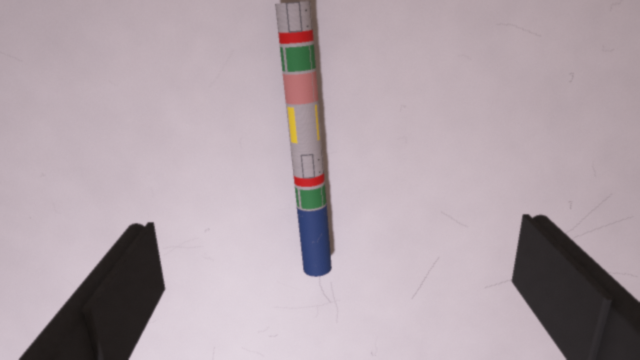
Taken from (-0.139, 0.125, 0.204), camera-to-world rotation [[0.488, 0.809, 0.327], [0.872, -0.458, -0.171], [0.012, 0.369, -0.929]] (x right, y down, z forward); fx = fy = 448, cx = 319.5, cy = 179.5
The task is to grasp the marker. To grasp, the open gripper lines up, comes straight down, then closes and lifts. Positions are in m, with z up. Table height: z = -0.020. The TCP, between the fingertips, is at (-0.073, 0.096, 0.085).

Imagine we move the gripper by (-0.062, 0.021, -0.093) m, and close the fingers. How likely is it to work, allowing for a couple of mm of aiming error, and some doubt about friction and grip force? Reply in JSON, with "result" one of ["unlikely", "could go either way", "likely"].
{"result": "could go either way"}
